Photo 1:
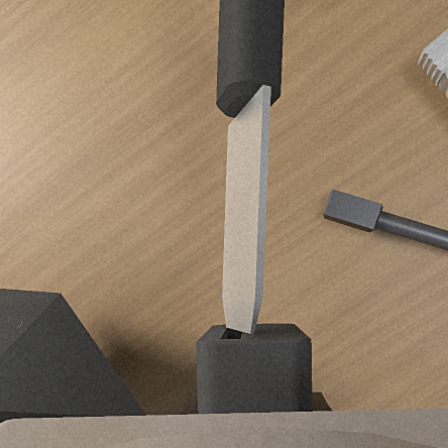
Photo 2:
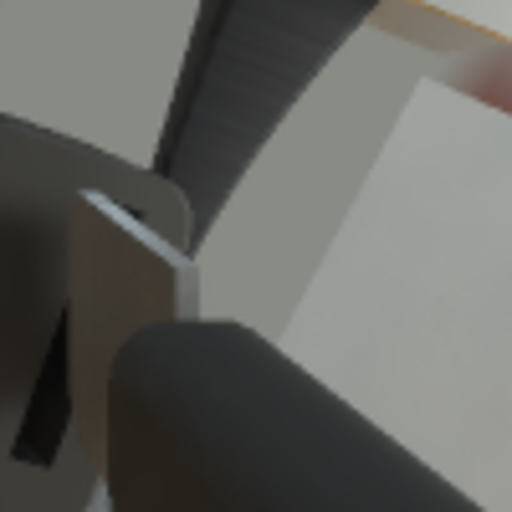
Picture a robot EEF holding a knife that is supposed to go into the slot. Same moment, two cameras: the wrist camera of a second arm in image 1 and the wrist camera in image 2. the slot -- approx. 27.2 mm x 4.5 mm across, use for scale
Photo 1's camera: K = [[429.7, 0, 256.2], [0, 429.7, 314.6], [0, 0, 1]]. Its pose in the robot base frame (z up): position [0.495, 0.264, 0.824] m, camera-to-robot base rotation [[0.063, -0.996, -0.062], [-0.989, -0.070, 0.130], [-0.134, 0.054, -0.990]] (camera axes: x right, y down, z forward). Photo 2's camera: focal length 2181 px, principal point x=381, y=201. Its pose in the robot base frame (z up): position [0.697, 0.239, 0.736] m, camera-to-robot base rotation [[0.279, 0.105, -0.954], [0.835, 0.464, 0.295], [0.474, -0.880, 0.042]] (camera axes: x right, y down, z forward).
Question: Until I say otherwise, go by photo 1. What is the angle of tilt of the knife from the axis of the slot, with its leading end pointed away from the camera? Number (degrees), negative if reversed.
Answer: -1

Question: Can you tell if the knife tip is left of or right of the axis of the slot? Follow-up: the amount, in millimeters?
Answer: Right, 1 mm

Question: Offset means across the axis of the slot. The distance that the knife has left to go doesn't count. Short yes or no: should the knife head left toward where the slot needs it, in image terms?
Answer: Yes

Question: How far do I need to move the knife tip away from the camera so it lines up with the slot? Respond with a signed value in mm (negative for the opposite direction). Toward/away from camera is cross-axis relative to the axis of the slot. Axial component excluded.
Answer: 3

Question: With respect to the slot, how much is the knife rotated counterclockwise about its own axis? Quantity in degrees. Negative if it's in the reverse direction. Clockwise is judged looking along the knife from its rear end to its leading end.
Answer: 21

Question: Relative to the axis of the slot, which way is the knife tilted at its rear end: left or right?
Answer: Right

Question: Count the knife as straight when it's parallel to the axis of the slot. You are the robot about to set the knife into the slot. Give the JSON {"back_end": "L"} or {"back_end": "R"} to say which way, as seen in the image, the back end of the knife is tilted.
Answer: {"back_end": "R"}
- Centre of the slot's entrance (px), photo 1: x=233, y=332
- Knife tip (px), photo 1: x=239, y=330
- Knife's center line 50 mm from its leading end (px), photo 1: x=246, y=120
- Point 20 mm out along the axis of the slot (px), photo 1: x=231, y=251
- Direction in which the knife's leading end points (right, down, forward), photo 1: [-0.04, 1.00, 0.04]
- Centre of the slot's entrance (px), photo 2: x=77, y=335
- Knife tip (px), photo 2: x=74, y=304
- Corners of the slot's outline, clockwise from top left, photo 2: x=104, y=198, x=146, y=213, x=50, y=470, x=8, y=457
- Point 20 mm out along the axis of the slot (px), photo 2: x=127, y=376
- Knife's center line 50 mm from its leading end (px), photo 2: x=179, y=419
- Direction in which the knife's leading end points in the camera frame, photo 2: [-0.29, -0.13, 0.95]
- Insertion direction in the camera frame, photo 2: [-0.36, -0.13, 0.93]
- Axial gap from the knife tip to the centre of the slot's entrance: 1 mm
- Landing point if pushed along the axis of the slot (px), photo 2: x=72, y=303
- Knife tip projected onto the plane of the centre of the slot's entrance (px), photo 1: x=239, y=333

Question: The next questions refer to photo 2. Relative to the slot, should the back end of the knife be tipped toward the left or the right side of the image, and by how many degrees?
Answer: Toward the right side, 4 degrees

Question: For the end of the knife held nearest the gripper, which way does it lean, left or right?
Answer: left

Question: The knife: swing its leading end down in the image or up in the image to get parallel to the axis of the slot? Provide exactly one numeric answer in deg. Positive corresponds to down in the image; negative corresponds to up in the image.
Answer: 0
